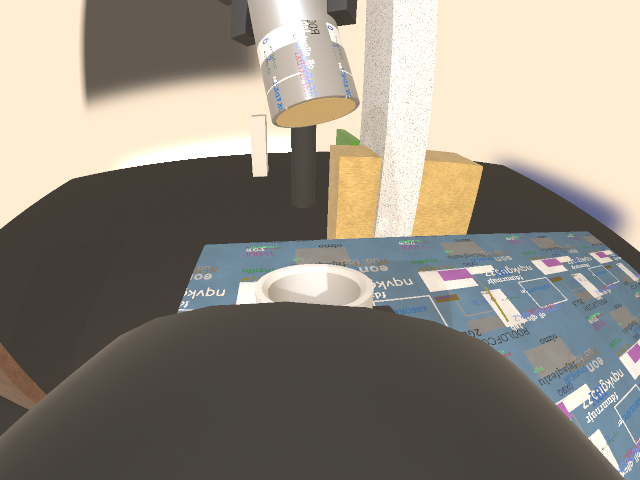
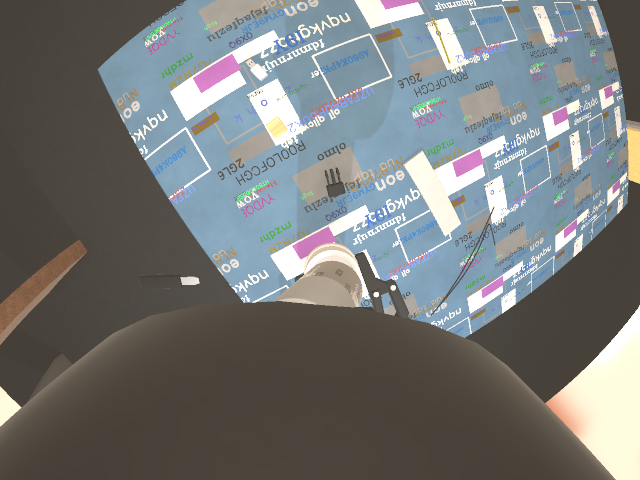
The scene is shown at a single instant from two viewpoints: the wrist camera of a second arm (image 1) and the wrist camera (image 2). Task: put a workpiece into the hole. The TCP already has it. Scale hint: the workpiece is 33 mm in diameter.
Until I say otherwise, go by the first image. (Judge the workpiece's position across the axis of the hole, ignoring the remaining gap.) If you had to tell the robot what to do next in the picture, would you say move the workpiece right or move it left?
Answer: I'd say move it left.

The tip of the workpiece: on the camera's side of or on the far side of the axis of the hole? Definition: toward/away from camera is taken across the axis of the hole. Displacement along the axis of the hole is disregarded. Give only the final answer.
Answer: Far side

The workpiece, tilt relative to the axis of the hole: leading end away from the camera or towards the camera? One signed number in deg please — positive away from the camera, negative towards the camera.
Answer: -7

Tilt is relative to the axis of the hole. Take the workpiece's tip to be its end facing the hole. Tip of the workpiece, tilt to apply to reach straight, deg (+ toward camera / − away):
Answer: -7°

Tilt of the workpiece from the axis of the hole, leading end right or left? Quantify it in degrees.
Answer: Right, 12°
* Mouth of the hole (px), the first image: [314, 284]
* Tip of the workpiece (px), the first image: [316, 113]
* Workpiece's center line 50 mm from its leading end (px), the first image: [290, 12]
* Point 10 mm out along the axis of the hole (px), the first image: [313, 257]
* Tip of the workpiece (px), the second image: [332, 290]
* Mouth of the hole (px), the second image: [332, 277]
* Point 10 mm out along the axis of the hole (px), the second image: [333, 281]
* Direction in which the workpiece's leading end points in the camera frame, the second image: [0.22, -0.15, 0.96]
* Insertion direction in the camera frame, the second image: [-0.02, -0.18, 0.98]
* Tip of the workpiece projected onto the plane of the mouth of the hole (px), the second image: [328, 263]
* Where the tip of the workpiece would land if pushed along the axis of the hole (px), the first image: [317, 271]

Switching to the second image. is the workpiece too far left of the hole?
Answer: yes

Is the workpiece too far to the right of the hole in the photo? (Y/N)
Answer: N

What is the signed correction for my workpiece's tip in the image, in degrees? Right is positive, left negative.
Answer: -14°

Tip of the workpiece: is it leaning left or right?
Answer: Right.

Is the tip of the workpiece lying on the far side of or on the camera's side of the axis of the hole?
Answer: Camera's side

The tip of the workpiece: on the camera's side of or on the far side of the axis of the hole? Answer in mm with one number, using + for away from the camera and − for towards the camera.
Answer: -11.8
